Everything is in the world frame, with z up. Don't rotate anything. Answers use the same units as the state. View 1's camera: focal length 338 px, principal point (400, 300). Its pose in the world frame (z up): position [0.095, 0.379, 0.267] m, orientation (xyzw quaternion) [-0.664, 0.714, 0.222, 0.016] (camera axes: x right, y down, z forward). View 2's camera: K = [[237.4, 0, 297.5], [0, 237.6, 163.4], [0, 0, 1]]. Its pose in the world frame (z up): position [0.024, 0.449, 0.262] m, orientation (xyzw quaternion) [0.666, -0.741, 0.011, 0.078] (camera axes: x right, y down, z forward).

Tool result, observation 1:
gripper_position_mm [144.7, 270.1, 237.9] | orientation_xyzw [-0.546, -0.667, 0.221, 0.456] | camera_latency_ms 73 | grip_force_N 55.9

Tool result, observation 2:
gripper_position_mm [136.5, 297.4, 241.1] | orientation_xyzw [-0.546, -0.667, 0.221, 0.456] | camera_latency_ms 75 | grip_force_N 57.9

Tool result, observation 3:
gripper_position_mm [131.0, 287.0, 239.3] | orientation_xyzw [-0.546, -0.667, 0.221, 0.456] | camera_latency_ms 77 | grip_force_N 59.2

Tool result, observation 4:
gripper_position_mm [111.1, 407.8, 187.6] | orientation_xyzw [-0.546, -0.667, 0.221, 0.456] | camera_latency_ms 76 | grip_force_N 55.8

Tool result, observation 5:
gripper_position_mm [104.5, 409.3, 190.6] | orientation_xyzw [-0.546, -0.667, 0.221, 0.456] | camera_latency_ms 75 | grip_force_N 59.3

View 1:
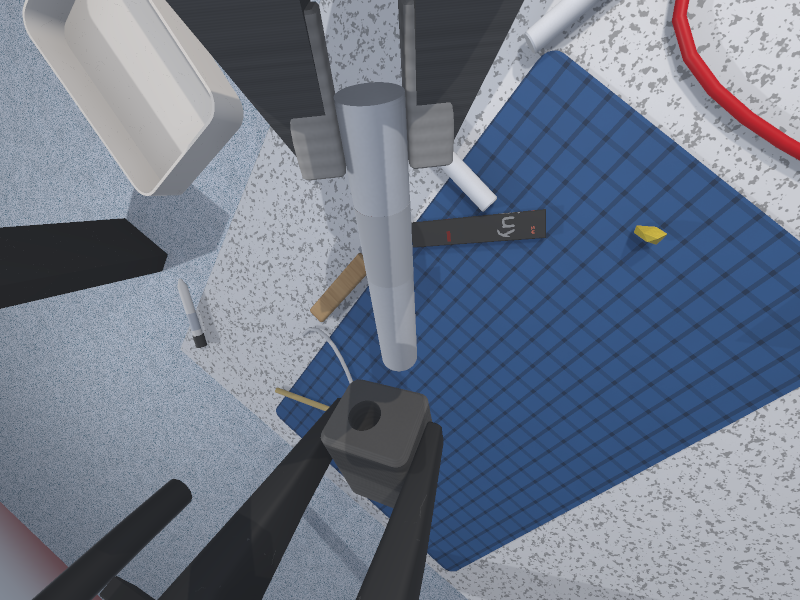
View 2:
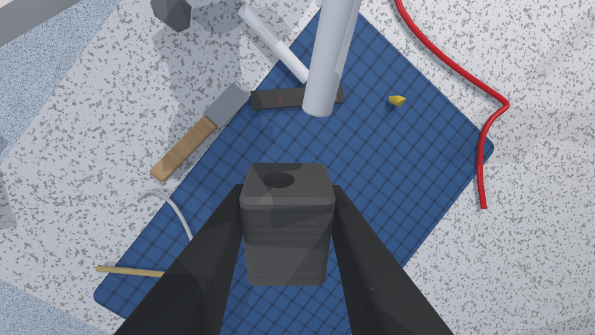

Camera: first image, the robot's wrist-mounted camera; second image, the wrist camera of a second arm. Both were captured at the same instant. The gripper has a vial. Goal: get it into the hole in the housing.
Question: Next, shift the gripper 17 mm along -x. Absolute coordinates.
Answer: [87.5, 409.3, 190.6]
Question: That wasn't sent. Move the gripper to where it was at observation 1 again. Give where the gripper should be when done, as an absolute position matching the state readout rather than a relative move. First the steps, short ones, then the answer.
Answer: Now at [104.5, 409.3, 190.6]
Move by [40.2, -139.2, 47.3]
x: 104.5 + 40.2 = 144.7
y: 409.3 - 139.2 = 270.1
z: 190.6 + 47.3 = 237.9
So: [144.7, 270.1, 237.9]
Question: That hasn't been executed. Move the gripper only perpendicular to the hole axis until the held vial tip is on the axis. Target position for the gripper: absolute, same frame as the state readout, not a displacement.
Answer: [101.4, 427.7, 201.3]
